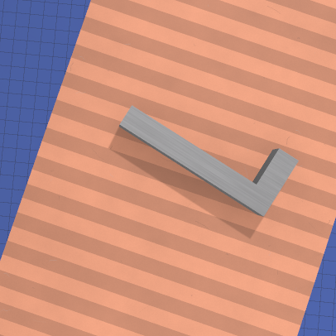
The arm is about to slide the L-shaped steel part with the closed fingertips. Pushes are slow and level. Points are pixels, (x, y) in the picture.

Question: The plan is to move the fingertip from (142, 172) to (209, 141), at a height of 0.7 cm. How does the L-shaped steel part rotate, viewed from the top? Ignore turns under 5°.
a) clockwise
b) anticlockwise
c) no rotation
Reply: a

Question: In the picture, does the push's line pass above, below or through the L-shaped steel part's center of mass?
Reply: Above it

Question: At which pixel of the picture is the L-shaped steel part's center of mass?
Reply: (211, 163)

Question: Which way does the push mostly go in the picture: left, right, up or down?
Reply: right
